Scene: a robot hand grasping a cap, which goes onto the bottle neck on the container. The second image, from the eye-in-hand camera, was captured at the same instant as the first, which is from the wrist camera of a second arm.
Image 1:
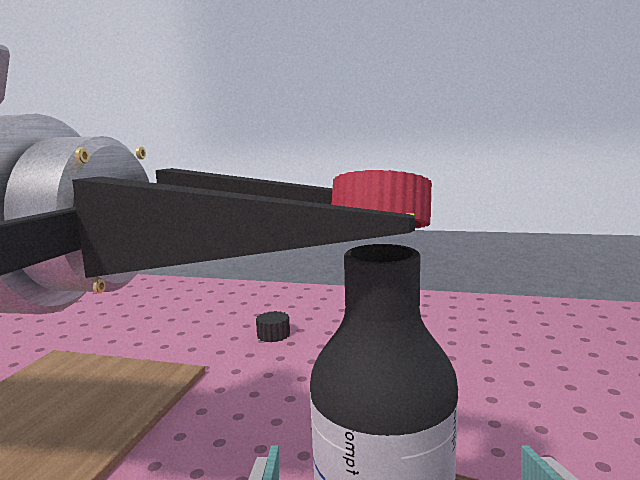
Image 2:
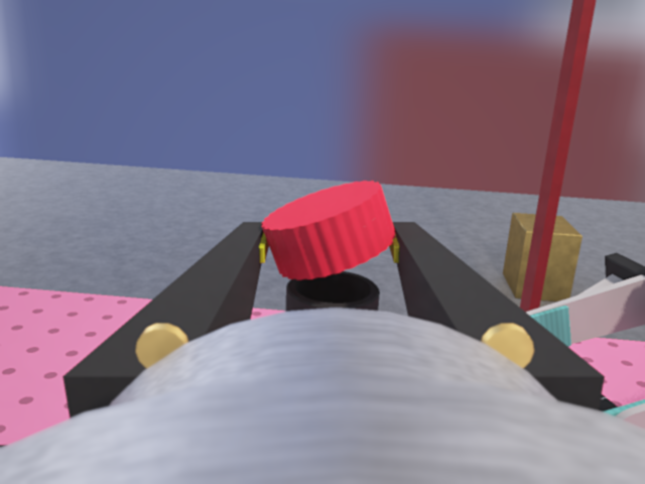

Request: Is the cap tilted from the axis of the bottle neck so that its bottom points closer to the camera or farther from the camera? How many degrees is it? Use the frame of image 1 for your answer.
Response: 21° closer

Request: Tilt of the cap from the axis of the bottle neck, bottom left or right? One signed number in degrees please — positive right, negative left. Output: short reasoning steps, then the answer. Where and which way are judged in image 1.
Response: Bottom at [380, 222]
10 mm back along its center line: [381, 192]
If it were straight, that would be at [379, 191]
The difference has a component of 1.6 px right
At about 3.16 px/mm, that's 1.6 / 3.16 = 0.5 mm
Its upper end leans asin(0.5 / 10) = 3° that way, so its bottom points left
Final answer: -3

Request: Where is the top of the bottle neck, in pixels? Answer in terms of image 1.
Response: [381, 253]

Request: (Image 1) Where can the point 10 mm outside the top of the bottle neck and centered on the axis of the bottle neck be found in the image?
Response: [381, 223]

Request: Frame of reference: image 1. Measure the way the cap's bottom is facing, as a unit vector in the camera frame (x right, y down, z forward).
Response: [-0.06, 0.99, -0.10]

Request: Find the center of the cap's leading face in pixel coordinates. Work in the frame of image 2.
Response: [336, 251]

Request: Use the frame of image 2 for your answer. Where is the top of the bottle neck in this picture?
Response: [333, 286]

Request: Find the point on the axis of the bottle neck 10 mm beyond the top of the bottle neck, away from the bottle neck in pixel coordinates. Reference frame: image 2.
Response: [335, 251]

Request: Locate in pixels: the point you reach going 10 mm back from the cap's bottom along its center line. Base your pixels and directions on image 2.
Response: [324, 215]

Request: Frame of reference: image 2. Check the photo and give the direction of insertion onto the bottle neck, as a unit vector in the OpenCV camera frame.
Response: [-0.05, 0.94, 0.33]

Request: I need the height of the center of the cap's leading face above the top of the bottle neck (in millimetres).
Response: 10.2

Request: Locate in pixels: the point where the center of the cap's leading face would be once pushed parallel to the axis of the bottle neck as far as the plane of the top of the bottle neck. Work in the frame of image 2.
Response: [334, 287]

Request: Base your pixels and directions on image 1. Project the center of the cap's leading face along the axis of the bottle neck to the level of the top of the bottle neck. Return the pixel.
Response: [380, 253]
